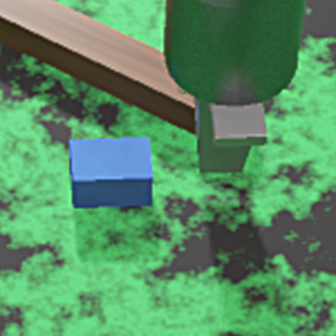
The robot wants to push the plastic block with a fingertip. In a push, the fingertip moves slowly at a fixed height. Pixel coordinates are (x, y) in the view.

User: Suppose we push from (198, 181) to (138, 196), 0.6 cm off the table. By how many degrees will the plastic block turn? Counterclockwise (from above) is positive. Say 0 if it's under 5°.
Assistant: -18
